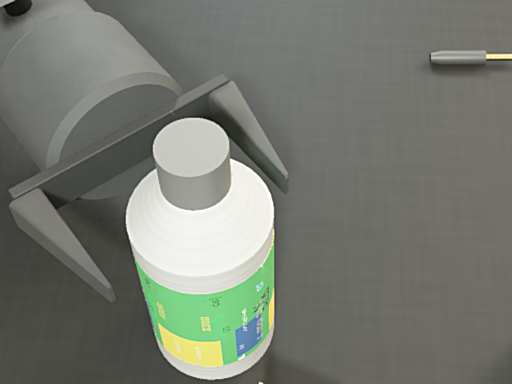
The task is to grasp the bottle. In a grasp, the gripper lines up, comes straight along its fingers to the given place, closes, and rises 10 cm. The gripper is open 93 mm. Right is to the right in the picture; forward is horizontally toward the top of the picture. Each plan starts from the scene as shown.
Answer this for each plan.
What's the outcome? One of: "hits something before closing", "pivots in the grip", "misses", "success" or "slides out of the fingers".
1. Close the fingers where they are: success
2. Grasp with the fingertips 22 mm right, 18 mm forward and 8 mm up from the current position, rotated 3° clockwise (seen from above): hits something before closing
